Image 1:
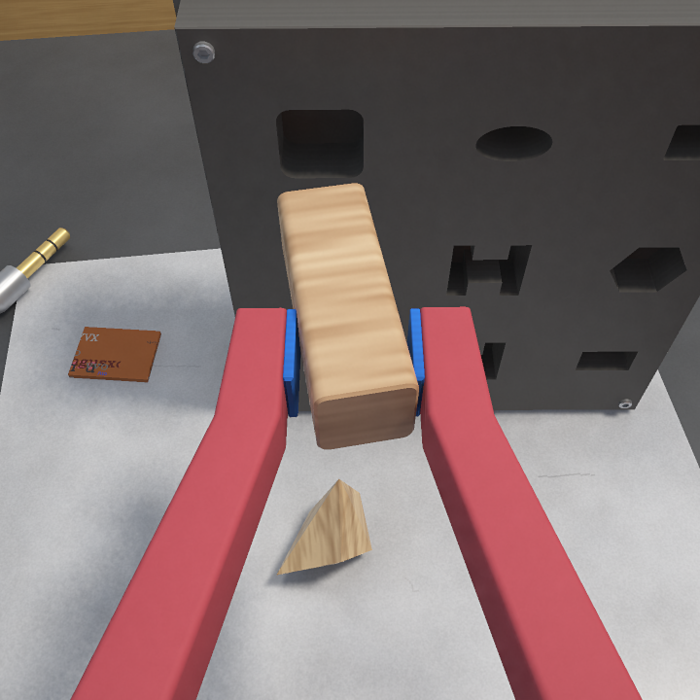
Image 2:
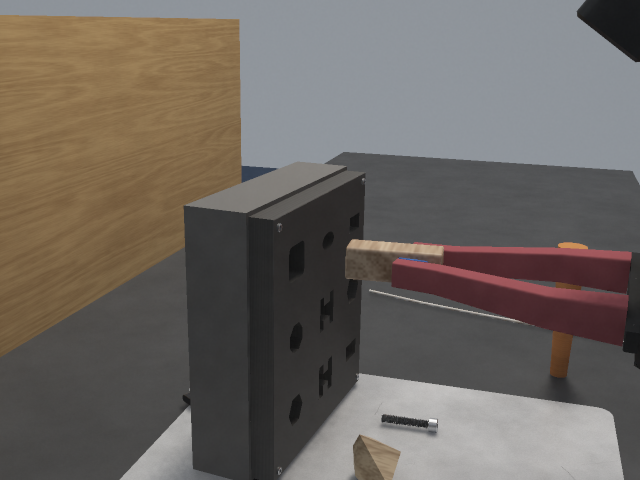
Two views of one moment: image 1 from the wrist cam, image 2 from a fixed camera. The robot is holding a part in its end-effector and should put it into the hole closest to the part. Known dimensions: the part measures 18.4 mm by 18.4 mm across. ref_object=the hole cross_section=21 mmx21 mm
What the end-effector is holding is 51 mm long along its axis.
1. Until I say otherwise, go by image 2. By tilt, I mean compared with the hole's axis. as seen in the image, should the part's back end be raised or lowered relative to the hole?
it should be lowered.

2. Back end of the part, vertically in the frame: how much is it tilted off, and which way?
3°, up

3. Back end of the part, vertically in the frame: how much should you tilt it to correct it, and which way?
3°, down

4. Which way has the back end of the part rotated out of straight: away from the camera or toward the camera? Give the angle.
Away from the camera, 10°

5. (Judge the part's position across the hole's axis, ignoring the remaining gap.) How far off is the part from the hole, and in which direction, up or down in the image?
6 mm up

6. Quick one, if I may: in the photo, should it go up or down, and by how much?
Down, 6 mm

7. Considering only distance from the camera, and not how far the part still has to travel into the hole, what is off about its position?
It is too close to the camera

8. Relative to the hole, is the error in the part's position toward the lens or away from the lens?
Toward the lens
